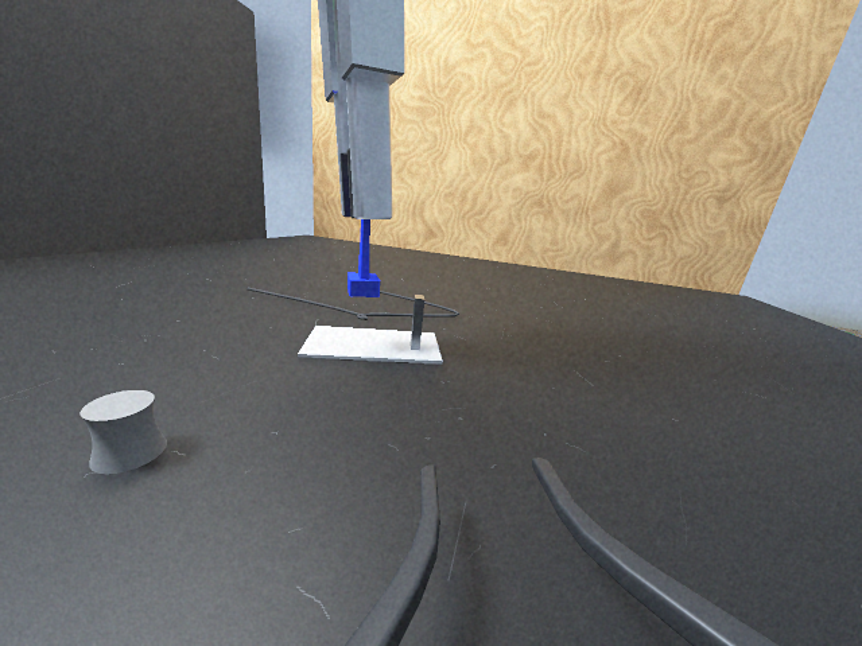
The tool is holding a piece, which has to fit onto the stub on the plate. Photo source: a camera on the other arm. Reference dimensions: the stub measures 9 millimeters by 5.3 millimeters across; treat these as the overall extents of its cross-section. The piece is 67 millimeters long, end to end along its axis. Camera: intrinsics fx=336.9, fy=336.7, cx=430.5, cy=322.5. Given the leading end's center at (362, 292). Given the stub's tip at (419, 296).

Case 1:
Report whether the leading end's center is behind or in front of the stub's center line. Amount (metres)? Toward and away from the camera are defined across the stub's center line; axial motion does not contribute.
Can't tell exactly from this view: somewhere between 0.010 m in front and 0.003 m behind. I'd look again from closer, or from another side.
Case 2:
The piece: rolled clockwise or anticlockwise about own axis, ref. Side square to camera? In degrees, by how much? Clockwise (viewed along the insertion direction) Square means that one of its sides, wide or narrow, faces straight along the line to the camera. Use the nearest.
anticlockwise, 6°
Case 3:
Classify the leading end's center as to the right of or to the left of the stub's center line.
left
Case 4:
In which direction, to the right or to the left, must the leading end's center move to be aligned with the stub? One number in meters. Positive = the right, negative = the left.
0.032
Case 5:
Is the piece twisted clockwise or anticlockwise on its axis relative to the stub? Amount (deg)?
anticlockwise, 11°
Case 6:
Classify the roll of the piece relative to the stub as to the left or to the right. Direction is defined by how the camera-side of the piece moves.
right
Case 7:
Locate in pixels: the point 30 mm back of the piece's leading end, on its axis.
(365, 237)
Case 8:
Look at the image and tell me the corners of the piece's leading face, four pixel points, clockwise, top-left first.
(347, 287), (375, 288), (379, 297), (349, 296)
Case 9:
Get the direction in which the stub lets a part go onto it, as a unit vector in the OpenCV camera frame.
[-0.10, 0.94, 0.33]
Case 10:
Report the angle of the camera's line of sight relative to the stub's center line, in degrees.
75°
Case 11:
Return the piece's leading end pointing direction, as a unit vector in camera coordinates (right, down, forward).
[-0.10, 0.94, 0.33]
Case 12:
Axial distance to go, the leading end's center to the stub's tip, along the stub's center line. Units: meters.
0.001 m
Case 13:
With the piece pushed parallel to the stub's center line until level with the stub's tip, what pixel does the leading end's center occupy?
(362, 293)
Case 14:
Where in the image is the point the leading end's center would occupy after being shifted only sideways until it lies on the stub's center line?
(419, 295)
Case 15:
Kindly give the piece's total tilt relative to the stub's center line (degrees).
0°
